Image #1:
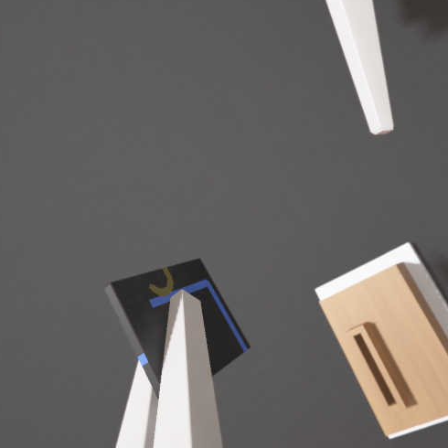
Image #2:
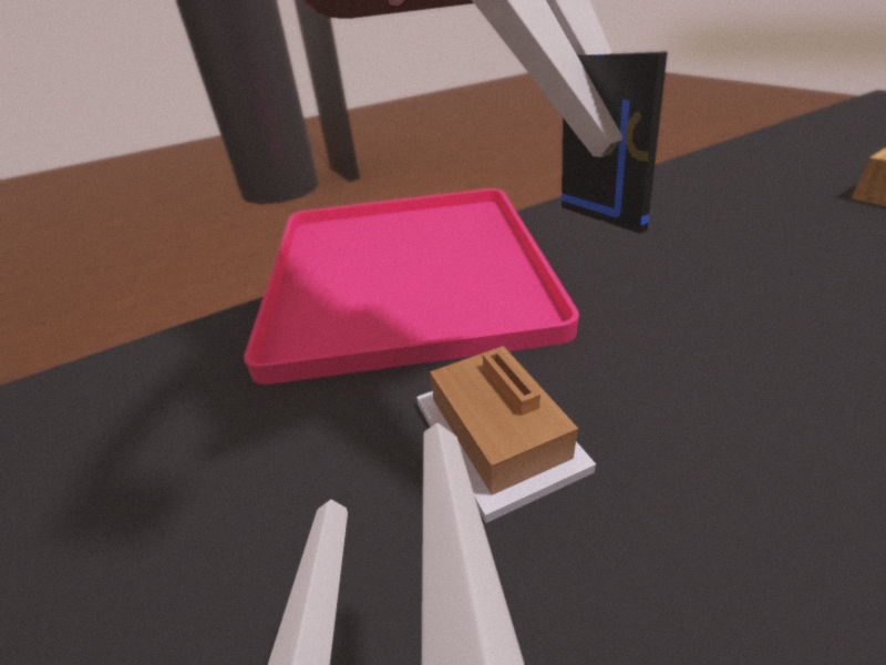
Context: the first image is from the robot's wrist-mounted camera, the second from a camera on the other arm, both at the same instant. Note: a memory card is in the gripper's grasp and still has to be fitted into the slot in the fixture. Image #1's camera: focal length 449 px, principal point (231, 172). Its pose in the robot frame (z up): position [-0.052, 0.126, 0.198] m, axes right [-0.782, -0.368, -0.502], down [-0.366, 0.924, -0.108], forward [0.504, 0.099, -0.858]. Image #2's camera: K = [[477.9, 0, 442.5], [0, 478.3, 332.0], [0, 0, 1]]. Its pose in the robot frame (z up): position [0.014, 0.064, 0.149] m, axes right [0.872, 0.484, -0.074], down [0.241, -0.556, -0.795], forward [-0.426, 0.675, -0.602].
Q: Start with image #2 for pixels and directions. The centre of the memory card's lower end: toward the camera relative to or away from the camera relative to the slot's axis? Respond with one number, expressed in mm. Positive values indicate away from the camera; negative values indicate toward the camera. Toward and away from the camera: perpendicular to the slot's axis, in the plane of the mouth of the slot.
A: -28.8

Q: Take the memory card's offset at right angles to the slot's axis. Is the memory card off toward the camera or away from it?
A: toward

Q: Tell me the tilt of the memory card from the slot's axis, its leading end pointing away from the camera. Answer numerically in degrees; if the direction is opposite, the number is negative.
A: -4

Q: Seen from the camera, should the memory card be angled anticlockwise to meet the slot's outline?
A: No

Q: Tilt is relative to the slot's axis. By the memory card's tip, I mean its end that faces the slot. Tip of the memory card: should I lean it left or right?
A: Left.

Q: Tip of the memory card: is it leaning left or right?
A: Right.
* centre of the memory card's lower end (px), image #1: (221, 303)
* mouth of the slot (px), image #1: (374, 368)
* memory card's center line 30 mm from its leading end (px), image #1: (142, 341)
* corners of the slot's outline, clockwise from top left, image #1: (353, 336), (360, 333), (396, 403), (388, 406)
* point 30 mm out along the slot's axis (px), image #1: (351, 395)
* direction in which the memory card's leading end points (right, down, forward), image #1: [0.46, 0.03, 0.89]
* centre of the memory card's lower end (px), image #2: (600, 218)
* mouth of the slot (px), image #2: (509, 373)
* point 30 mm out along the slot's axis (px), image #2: (510, 306)
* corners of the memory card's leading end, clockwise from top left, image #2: (561, 208), (568, 206), (647, 231), (639, 234)
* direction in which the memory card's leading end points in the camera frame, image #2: [0.12, 0.84, 0.53]
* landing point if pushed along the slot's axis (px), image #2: (571, 439)
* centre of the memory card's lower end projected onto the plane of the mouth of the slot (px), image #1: (323, 275)

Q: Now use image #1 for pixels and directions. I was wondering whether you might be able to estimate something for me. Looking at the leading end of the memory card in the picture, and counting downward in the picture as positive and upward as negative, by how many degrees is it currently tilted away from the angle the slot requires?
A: -5°

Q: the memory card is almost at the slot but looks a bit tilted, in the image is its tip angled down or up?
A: its tip is angled up.
